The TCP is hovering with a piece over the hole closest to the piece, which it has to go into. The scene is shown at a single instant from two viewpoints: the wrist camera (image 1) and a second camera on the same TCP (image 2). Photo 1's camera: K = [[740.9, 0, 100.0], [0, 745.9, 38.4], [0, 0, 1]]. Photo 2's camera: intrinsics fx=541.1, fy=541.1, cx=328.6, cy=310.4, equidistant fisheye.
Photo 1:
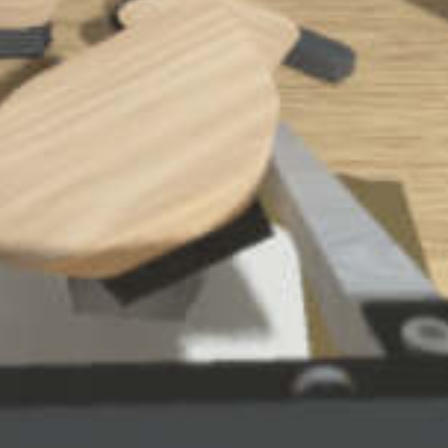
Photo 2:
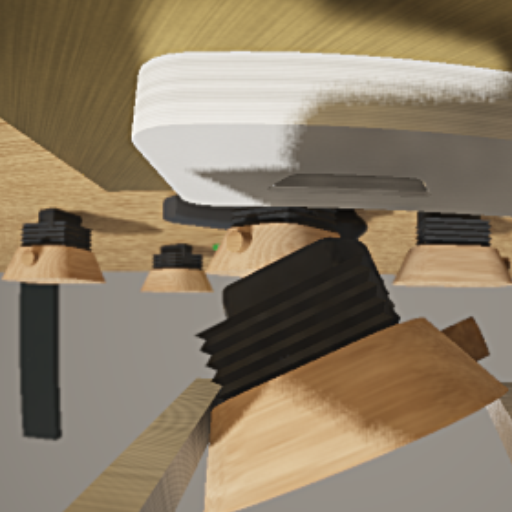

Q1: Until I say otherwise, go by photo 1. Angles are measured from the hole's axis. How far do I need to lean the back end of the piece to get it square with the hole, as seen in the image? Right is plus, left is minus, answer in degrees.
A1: 24°
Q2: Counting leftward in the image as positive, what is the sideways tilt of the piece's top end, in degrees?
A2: 24°
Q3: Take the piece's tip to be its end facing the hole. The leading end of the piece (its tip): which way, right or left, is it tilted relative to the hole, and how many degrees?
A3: Right, 24°
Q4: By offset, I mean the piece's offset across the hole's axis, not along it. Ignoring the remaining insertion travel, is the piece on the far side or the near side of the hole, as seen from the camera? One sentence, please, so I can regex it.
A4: It is on the near side.
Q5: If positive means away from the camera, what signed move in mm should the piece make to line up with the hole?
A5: +1 mm
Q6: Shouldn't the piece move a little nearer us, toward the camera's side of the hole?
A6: No
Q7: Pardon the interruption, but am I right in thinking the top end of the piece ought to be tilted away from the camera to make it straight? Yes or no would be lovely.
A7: Yes
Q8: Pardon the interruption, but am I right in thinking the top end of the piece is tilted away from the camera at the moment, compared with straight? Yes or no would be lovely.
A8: No
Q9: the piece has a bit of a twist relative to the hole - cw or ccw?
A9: ccw
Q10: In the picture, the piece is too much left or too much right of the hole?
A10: Too much right
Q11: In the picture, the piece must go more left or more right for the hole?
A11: More left
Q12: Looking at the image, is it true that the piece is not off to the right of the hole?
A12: No
